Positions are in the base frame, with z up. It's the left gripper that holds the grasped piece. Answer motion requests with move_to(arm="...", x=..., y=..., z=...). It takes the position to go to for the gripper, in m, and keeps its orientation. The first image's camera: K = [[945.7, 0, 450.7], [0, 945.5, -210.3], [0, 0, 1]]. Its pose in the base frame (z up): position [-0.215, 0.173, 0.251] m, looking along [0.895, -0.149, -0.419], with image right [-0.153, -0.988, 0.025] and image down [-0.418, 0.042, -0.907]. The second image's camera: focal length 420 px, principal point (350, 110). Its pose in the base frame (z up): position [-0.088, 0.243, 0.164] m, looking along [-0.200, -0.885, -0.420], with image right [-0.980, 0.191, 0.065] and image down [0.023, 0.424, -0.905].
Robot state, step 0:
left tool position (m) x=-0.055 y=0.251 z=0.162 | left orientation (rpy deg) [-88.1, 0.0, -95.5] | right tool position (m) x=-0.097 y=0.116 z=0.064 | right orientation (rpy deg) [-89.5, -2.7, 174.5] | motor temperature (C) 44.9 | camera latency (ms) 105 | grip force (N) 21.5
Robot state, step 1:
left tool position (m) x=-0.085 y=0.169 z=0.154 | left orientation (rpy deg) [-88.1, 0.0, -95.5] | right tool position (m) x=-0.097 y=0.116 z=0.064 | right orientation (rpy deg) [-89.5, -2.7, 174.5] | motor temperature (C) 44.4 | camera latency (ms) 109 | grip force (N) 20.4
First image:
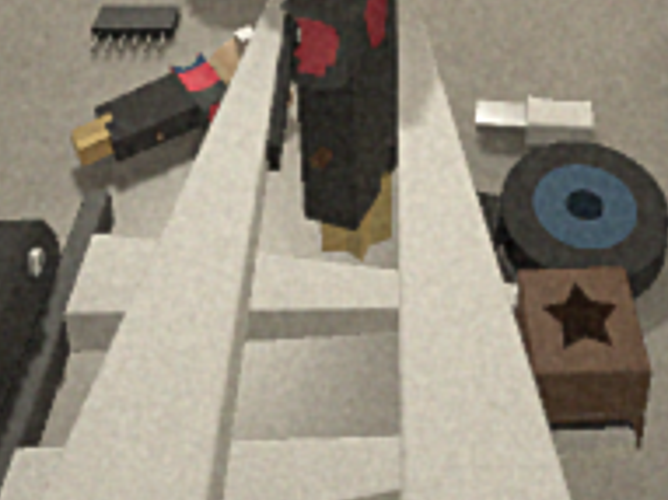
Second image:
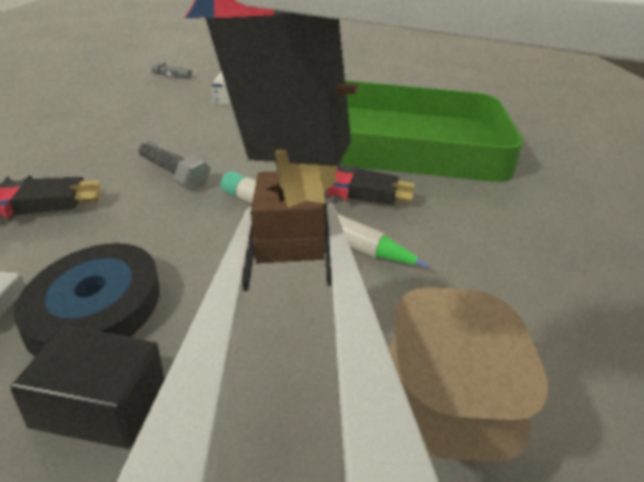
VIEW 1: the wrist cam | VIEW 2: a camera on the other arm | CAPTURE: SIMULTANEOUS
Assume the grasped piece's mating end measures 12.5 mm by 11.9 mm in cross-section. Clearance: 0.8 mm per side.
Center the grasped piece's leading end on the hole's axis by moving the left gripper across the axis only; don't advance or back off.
move_to(arm="left", x=-0.082, y=0.125, z=0.154)
